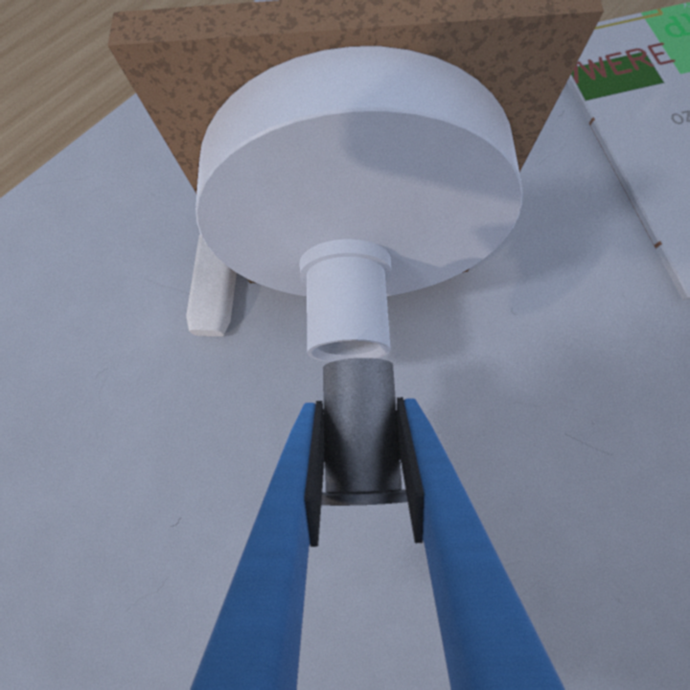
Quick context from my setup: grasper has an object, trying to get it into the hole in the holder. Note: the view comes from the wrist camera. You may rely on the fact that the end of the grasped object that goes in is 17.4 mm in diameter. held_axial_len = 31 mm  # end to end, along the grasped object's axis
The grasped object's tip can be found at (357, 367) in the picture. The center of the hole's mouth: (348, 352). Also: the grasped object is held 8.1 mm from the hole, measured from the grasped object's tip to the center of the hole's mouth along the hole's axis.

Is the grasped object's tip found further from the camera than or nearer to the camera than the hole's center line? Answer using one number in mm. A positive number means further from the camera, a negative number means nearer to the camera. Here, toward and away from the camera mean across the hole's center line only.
-14.4
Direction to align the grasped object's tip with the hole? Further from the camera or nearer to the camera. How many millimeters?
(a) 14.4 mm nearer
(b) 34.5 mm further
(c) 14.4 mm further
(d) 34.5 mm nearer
c
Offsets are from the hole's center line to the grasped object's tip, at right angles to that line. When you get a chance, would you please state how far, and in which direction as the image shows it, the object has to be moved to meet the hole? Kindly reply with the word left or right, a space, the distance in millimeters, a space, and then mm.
left 2.2 mm
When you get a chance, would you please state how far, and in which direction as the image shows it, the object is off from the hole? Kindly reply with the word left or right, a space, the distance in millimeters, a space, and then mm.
right 2.2 mm
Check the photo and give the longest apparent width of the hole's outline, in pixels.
62 px
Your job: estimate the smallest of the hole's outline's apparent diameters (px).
17 px
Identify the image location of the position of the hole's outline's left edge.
(318, 353)
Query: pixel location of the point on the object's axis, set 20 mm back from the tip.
(361, 450)
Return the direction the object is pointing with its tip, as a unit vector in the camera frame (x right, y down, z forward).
[-0.04, -0.95, 0.30]
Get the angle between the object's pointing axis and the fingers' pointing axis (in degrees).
47°
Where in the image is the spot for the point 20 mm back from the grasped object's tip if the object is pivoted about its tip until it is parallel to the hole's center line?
(361, 450)
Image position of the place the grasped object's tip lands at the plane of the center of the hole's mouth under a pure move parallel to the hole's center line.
(356, 336)
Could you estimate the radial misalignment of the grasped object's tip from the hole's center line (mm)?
14.5 mm
